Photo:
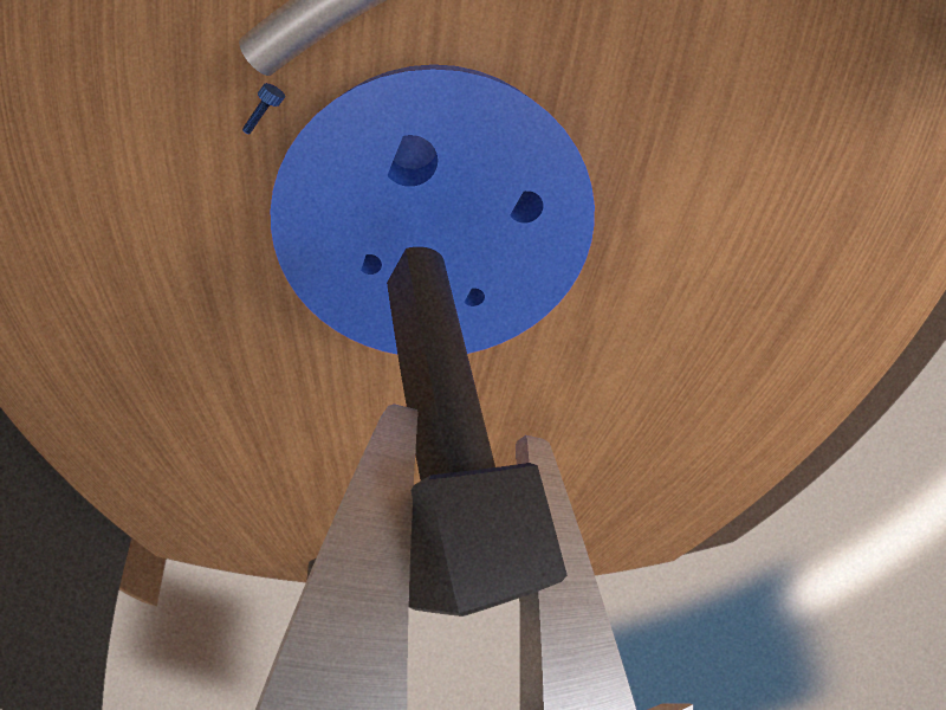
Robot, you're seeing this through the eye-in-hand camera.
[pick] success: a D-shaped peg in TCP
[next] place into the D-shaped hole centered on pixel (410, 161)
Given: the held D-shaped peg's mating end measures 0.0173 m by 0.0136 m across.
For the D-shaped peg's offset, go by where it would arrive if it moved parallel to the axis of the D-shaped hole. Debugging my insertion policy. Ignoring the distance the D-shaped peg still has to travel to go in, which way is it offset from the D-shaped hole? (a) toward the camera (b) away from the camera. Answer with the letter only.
b

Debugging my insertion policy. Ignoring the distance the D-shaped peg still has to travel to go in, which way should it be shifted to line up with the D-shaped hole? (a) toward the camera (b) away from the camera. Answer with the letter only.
a

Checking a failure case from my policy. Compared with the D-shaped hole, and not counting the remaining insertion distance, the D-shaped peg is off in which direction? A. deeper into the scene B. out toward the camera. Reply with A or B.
A

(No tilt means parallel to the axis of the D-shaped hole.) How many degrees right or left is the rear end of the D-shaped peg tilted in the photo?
12° right.

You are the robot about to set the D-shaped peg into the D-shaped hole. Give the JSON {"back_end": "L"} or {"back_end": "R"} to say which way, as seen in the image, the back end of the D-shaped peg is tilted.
{"back_end": "R"}

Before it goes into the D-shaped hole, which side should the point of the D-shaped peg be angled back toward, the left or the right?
It should be angled back toward the right.

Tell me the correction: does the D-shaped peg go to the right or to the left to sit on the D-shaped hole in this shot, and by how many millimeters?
To the left, 5 millimeters

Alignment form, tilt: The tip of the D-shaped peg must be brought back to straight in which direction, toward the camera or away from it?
The tip must be brought back 17° away from the camera.

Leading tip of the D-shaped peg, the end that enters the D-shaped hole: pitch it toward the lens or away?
Away
